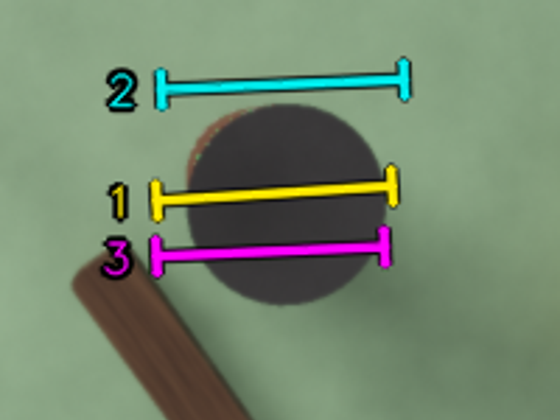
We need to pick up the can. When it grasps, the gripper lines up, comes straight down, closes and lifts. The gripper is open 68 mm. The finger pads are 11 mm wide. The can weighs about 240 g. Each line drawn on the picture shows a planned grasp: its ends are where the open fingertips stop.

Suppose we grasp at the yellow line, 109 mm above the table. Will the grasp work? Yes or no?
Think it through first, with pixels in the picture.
Open fingertips: (156, 200) and (392, 185)
Way in: clear.
The fingers overlap it by 25 mm from their tips.
Width at the pads: 52 mm
Once gripped, the pads press on it head-on.
Weight: about 240 g
Center of mass: (265, 189), 2 mm horizontally from the middle of where it's gripped
The pads can hold that.
Answer: Yes
